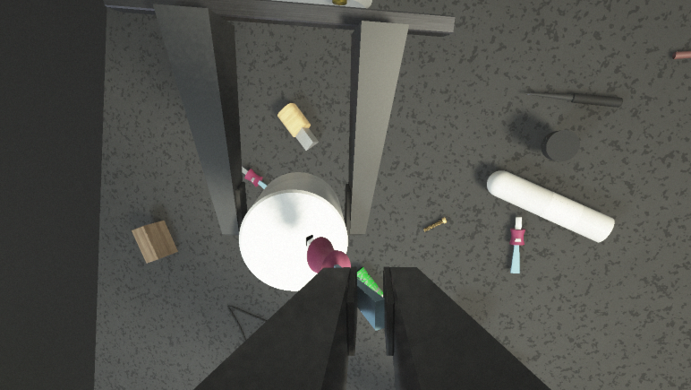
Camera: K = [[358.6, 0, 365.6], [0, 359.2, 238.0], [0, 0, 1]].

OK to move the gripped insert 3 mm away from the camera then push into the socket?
Not yet. Swing the gripped insert's back end 19° left, pivoting on its tip. Turn it 3° clockwise, as seen from its back end. Then make that move, and guide it straight in.

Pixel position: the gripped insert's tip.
(310, 245)

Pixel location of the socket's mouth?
(309, 241)

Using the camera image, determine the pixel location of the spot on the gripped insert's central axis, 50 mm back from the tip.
(368, 303)

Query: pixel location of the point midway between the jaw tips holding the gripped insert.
(370, 288)

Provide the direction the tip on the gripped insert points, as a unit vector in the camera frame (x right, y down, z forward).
[-0.44, -0.29, 0.85]

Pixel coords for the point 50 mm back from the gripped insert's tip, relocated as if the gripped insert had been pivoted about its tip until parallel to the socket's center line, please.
(306, 311)

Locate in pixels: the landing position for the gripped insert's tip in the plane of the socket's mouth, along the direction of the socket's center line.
(310, 233)

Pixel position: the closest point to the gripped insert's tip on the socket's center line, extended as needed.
(308, 253)
